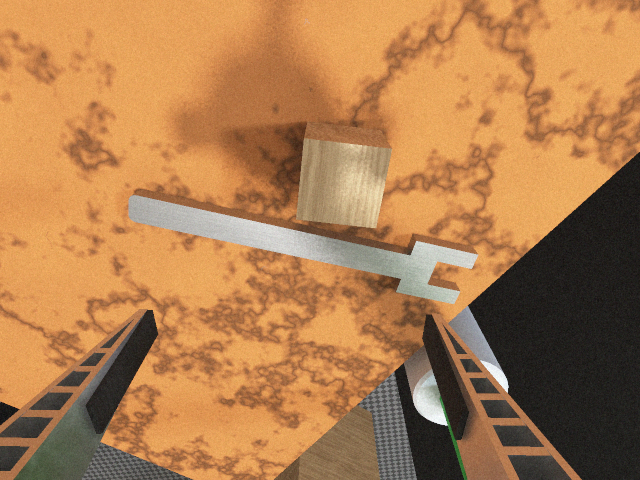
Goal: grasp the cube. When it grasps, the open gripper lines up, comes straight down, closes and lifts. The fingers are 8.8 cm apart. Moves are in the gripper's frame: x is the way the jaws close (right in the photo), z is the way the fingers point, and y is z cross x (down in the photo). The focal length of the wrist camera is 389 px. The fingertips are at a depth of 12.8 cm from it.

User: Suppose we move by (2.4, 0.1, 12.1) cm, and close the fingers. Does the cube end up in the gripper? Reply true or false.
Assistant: false

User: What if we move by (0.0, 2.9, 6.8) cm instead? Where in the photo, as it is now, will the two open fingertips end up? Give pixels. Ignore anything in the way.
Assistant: (216, 280) and (386, 283)

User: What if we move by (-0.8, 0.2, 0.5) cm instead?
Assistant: (138, 316) and (395, 321)
